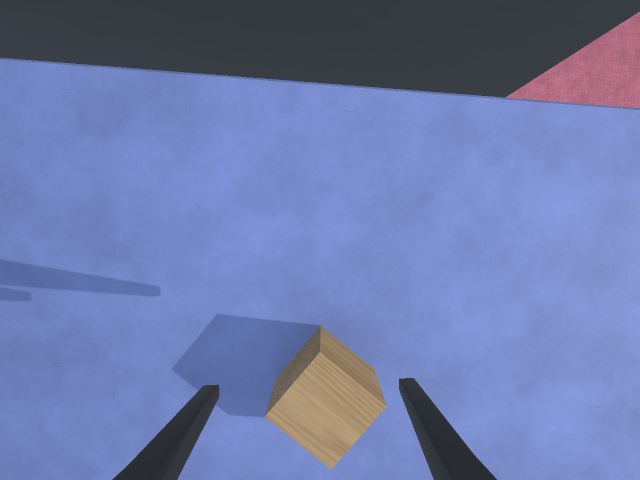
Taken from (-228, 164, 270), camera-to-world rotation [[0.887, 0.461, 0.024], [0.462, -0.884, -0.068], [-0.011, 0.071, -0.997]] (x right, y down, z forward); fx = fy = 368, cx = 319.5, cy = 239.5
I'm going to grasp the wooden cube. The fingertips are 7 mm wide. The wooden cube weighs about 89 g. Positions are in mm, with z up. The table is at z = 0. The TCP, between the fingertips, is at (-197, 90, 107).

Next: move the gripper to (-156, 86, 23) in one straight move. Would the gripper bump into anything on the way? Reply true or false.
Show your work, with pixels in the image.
Path of the gripper's tip: (308, 387) to (363, 362)
Height above the table: 107 mm to 23 mm
After 79 mm, a finger hits the wooden cube at (292, 385).
Answer: true

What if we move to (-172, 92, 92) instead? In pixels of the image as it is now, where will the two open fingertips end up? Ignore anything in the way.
(273, 395) and (438, 389)

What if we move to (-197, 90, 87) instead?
(230, 371) and (390, 366)

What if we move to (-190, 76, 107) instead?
(219, 423) and (398, 417)

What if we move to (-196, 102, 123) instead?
(223, 386) and (422, 379)

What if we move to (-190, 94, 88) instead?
(246, 372) and (408, 367)

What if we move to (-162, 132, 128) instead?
(330, 365) and (538, 358)

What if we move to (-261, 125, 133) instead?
(90, 266) and (306, 258)
